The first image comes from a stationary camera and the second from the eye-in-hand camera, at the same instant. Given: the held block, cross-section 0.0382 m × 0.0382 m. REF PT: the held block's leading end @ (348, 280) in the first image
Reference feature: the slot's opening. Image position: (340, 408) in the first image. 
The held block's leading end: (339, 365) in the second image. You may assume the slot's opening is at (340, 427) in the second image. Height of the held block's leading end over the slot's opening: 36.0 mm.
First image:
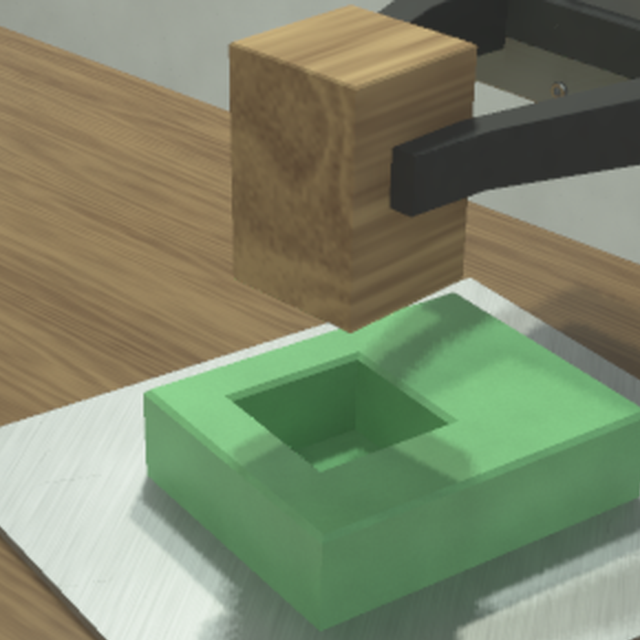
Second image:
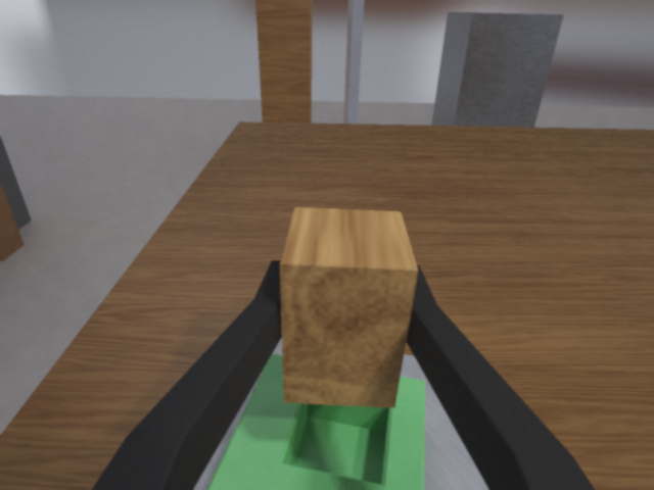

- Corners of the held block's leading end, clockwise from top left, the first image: (236, 280), (346, 233), (459, 281), (350, 333)
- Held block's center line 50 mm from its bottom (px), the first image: (352, 74)
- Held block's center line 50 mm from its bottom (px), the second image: (346, 252)
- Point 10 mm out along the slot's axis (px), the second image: (341, 412)
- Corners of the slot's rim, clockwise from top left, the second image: (307, 384), (390, 400), (382, 482), (282, 460)
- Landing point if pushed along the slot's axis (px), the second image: (336, 426)
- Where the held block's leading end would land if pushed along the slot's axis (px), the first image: (343, 411)

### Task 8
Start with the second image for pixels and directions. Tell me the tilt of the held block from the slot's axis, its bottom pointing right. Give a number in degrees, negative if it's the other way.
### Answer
-1

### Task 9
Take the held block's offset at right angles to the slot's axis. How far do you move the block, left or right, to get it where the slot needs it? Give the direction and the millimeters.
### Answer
2 mm right

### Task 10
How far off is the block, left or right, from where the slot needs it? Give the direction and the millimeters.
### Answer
2 mm left

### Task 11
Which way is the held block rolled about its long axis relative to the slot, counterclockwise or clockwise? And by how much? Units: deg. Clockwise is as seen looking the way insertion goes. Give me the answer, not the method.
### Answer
Counterclockwise, 10°

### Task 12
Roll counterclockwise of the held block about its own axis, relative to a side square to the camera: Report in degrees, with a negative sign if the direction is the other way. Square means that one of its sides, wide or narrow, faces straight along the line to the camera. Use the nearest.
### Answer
2
